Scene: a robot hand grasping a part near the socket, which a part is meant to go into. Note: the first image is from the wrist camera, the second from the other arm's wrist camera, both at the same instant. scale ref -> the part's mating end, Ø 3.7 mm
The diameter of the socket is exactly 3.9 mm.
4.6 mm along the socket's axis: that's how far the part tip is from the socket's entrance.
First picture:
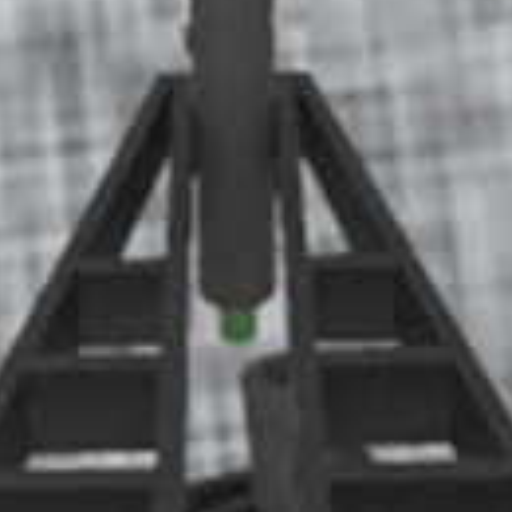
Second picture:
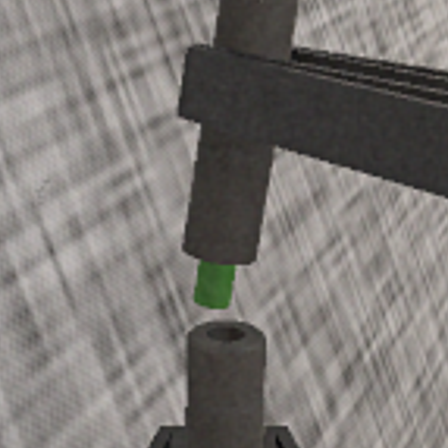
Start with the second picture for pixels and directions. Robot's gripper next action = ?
Tilt the part's back end 8° left and 3° toward the camera, pivoting on its leading end. Move the part 1.5 mm right and 3.3 mm away from the camera. Then slide it straight in.
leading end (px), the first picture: (238, 332)
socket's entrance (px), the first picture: (283, 372)
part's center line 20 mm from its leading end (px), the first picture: (234, 144)
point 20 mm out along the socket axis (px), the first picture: (258, 176)
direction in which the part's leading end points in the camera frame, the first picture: [0.01, 0.93, 0.36]
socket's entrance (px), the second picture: (226, 333)
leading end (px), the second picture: (211, 303)
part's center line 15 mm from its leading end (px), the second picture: (235, 153)
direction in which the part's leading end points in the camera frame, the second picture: [-0.15, 0.96, 0.23]
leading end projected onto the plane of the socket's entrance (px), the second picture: (210, 346)
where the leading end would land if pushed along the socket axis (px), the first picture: (244, 375)

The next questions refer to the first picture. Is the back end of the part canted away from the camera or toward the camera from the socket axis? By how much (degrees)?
toward, 7°

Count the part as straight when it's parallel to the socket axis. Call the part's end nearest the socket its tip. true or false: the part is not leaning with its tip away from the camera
false
